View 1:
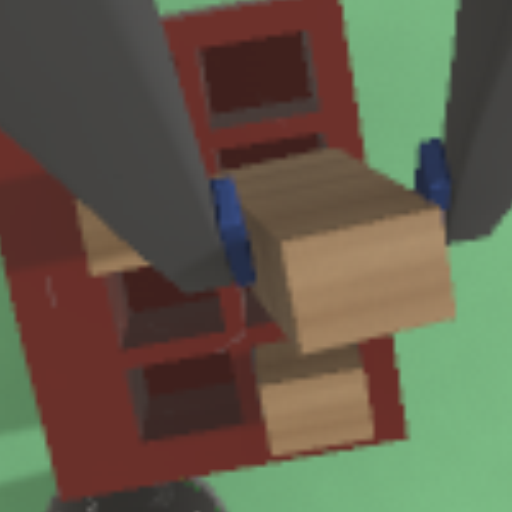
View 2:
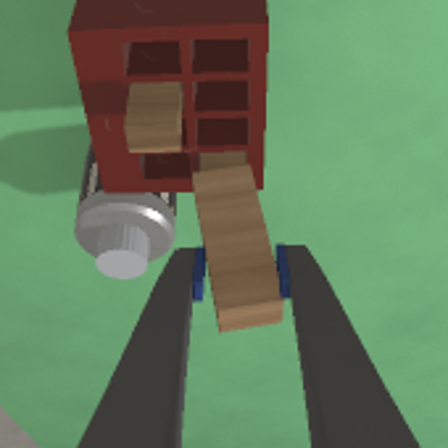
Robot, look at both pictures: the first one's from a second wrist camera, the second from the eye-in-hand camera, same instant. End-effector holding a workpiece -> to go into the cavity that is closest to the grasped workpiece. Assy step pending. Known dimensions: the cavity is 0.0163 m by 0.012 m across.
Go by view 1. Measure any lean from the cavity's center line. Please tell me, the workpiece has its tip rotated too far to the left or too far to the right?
Too far to the left.

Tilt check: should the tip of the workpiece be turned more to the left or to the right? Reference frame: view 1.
right

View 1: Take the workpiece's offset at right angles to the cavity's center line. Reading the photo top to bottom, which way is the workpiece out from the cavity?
Toward the top

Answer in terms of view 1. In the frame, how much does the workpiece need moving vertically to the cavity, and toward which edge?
3.2 mm, toward the bottom edge
